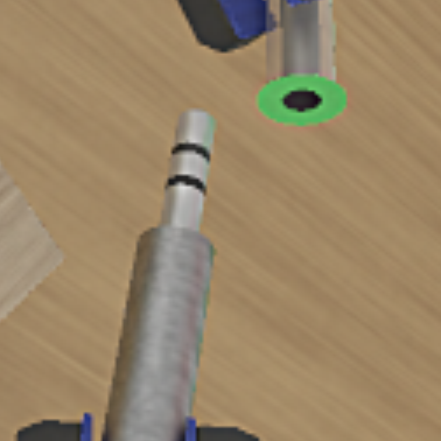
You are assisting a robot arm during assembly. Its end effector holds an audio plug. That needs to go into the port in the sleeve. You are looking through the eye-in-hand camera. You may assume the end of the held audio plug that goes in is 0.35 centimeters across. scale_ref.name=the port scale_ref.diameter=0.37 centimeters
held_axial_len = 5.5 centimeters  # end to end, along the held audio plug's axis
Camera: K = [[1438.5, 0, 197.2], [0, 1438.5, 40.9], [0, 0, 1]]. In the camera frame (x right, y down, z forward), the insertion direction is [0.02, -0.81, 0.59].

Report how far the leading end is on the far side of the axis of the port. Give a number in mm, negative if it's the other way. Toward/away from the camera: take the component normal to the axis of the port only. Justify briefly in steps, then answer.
Leading end at (197, 117), port at (301, 100)
Gap along the axis ≈ 2.4 mm
Pushed straight in, it lands at (197, 95)
Its miss has a component of 4.4 px towards the camera
Scale that way ≈ 6.03 px/mm
Offset = 4.4 / 6.03 = 0.7 mm
Answer: -0.7
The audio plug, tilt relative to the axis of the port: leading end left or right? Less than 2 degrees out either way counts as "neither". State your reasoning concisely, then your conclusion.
Leading end at (197, 117)
20 mm back along its center line: (166, 309)
If it were straight, that would be at (191, 318)
The difference has a component of 24.8 px left
At about 12.05 px/mm, that's 24.8 / 12.05 = 2.1 mm
Its back end leans asin(2.1 / 20) = 6° that way, so its leading end points right
Answer: Right
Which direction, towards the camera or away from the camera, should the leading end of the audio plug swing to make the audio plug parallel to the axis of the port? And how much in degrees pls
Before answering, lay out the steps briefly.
Leading end at (197, 117)
20 mm back along its center line: (166, 309)
If it were straight, that would be at (191, 318)
The difference has a component of 7.6 px towards the camera
At about 5.28 px/mm, that's 7.6 / 5.28 = 1.4 mm
Its back end leans asin(1.4 / 20) = 4° that way, so its leading end points away from the camera
Answer: Towards, 4 degrees
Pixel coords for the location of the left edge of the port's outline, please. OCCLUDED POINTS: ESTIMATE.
(281, 100)
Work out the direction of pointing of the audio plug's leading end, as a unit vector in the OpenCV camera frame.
[0.13, -0.76, 0.64]
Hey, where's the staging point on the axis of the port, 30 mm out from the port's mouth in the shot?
(308, 411)
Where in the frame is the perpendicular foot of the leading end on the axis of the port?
(302, 121)
